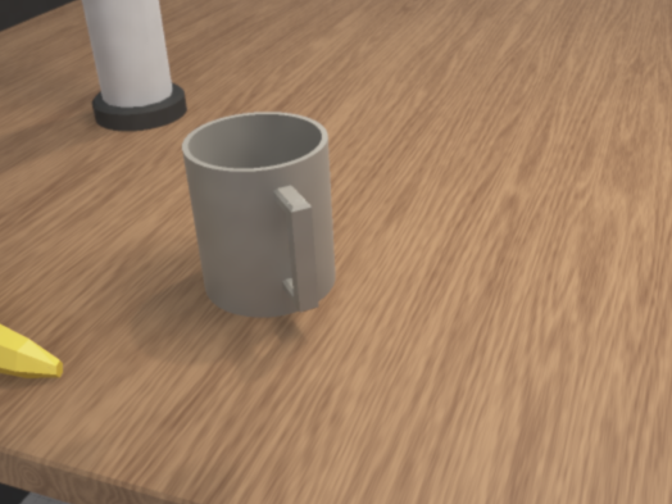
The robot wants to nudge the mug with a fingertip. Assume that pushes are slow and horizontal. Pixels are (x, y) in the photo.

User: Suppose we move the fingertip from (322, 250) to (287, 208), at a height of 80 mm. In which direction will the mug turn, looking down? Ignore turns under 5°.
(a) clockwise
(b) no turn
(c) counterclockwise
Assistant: b
